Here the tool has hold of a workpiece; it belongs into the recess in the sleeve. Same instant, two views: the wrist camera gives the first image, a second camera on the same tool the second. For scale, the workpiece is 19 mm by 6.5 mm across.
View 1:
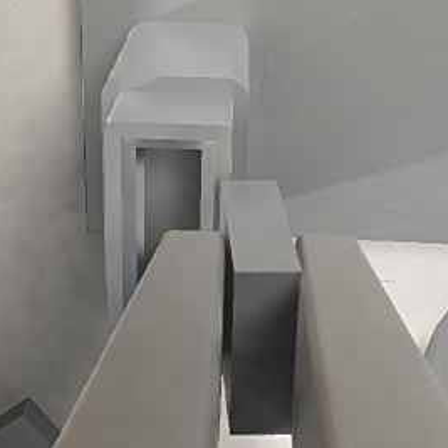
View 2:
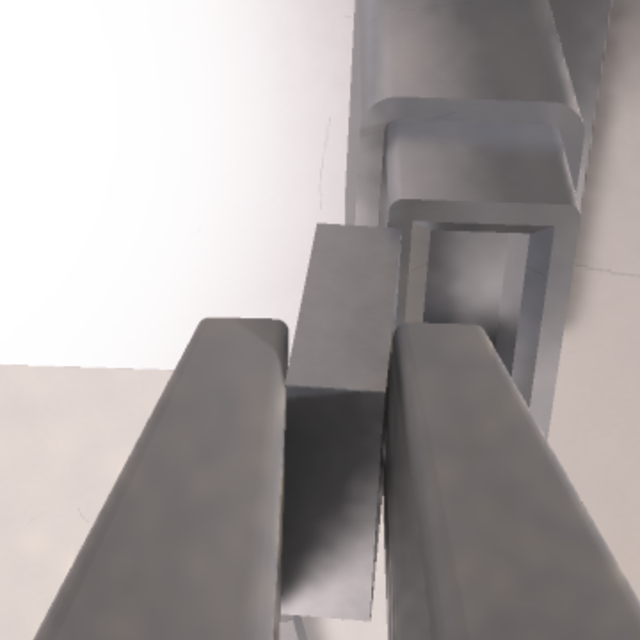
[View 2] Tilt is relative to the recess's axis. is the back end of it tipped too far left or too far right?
left

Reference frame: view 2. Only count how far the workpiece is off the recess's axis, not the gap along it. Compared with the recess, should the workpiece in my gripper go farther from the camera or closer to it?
It should go farther from the camera.

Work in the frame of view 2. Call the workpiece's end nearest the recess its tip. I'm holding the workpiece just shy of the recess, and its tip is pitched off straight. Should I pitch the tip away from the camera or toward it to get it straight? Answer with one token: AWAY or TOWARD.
TOWARD

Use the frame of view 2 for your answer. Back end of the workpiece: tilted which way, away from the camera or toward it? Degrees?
Toward the camera, 3°

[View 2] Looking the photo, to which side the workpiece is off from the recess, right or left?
Left

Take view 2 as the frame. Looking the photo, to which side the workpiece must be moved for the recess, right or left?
Right

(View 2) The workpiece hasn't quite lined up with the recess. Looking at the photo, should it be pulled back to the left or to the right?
It should be pulled back to the right.
